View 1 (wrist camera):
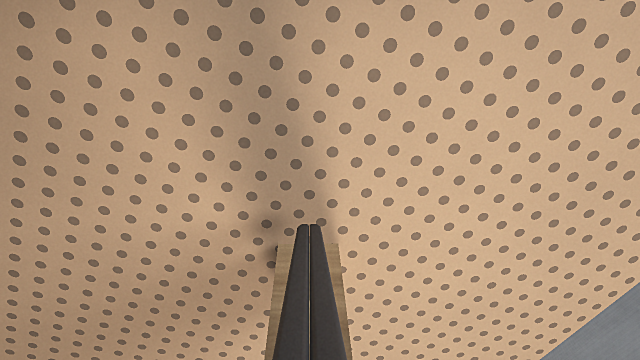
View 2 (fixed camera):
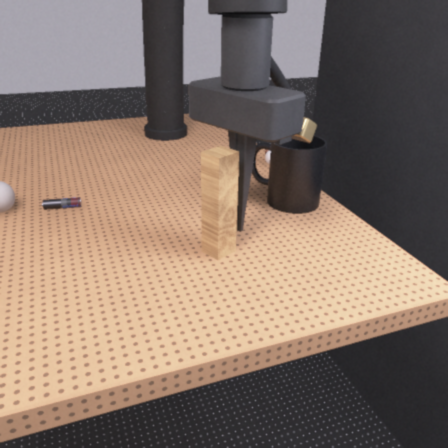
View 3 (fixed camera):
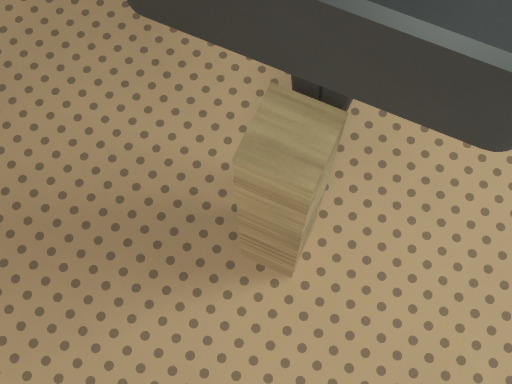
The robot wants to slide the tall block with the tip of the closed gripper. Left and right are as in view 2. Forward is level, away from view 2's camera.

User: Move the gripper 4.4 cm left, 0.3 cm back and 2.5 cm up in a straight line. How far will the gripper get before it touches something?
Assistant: About 1.8 cm
